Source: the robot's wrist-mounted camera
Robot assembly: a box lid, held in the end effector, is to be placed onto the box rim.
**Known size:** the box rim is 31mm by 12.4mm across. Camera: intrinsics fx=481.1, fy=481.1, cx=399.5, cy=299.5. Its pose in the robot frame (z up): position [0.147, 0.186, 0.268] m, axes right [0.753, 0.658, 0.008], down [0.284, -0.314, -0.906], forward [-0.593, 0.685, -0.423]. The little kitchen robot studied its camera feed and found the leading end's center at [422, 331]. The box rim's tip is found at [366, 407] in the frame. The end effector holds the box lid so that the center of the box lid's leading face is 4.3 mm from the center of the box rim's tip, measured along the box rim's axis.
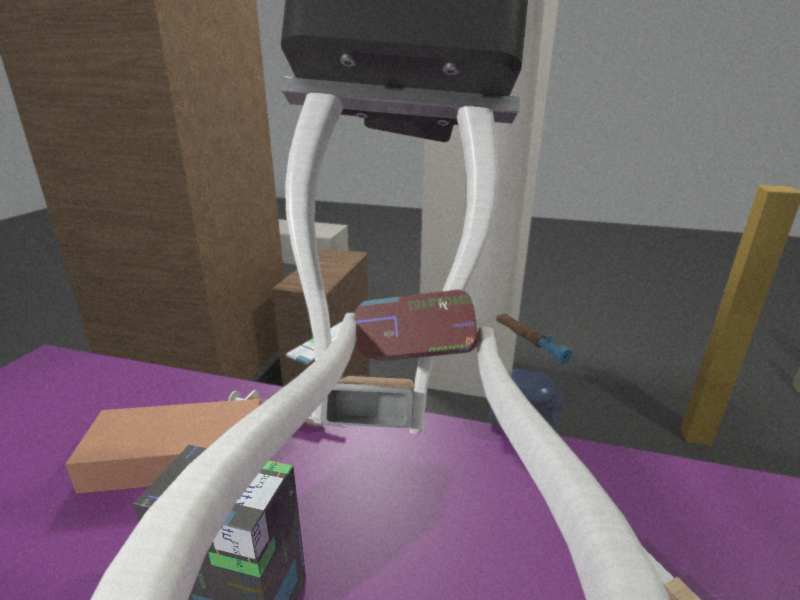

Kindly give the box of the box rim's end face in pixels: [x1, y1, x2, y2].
[320, 387, 412, 428]

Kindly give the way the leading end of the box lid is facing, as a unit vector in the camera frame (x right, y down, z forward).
[0.20, 0.19, 0.96]

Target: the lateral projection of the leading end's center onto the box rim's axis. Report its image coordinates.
[365, 409]

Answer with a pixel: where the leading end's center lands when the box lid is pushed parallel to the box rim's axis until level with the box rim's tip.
[422, 331]

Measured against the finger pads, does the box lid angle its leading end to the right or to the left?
right

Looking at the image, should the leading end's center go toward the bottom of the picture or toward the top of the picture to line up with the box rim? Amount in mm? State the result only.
down, 26.0 mm

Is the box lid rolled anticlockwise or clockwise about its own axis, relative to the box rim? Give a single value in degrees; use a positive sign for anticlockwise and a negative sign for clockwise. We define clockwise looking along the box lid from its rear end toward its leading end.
8.2

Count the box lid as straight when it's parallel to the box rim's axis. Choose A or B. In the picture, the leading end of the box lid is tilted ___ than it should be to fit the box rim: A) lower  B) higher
A

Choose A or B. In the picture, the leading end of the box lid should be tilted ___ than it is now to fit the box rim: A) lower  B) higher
B

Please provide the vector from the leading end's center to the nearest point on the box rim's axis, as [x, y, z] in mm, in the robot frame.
[-5.7, -22.2, -22.7]

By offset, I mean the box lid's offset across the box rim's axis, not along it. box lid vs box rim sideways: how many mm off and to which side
19.0 mm, right

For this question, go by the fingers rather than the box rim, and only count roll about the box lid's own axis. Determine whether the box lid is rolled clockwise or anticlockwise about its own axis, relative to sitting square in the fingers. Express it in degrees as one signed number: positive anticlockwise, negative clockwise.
11.1

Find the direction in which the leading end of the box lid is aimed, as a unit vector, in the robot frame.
[-0.37, 0.73, -0.58]

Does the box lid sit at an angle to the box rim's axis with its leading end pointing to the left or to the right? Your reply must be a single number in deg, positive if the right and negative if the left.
9.9

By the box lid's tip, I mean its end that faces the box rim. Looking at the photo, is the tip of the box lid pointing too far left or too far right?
It's pointing too far right.
